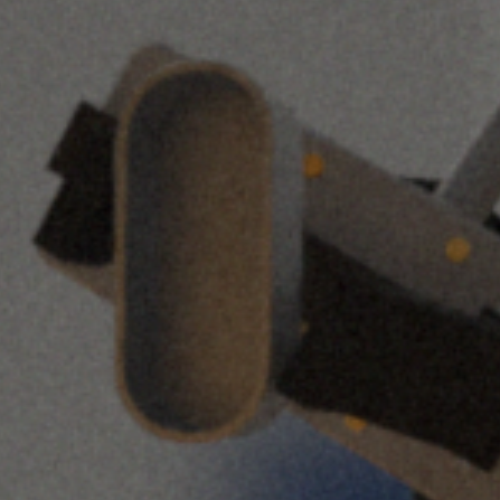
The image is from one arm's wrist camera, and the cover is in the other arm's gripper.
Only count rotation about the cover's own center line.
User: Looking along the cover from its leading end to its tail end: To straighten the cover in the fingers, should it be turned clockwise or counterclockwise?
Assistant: Clockwise
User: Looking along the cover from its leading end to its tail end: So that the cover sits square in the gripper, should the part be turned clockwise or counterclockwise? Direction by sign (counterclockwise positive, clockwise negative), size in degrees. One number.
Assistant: -29.4
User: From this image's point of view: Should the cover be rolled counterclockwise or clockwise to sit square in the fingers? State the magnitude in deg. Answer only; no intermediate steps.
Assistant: Clockwise, 29.4 degrees
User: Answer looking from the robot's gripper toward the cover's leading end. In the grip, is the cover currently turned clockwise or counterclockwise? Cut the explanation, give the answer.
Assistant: Clockwise
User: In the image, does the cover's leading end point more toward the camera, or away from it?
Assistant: Toward
